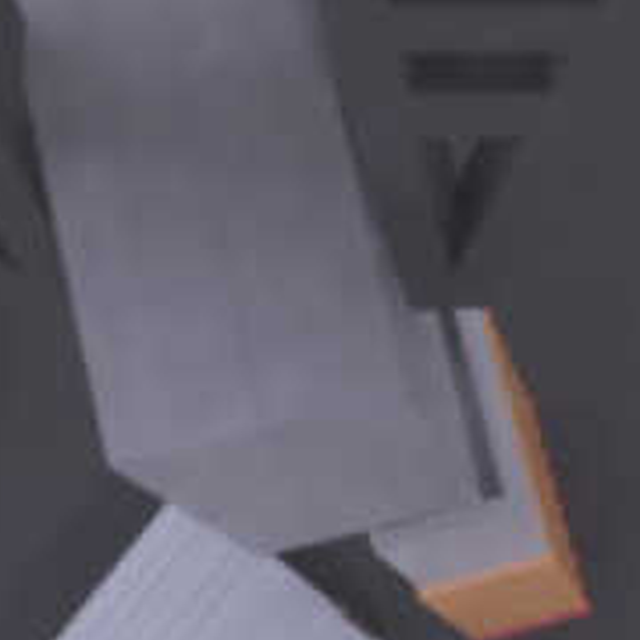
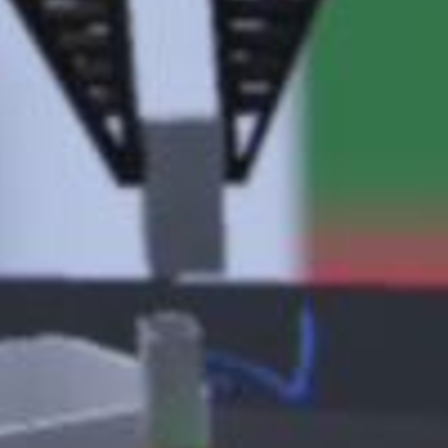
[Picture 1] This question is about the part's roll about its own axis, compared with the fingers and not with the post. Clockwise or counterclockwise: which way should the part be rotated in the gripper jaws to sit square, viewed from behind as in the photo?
Clockwise

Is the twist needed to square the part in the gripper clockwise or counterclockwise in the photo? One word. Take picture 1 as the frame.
clockwise

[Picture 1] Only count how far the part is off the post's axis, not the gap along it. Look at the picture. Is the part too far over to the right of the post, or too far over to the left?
left

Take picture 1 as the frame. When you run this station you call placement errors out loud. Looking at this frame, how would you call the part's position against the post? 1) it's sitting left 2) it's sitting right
1

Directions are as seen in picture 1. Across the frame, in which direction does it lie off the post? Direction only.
left

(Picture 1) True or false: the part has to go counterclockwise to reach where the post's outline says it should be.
True.
